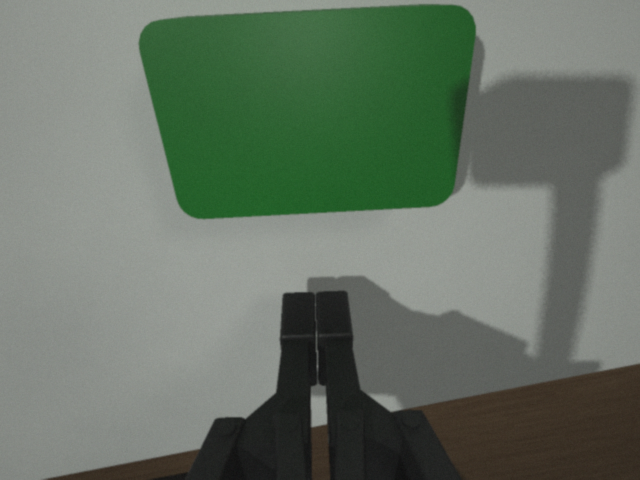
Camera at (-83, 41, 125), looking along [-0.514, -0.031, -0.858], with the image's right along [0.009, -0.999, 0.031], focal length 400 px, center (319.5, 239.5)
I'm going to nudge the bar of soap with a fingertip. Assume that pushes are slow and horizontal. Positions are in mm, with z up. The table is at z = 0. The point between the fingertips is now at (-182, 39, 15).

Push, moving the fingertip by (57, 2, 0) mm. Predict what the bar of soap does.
It slides along with almost no turn.
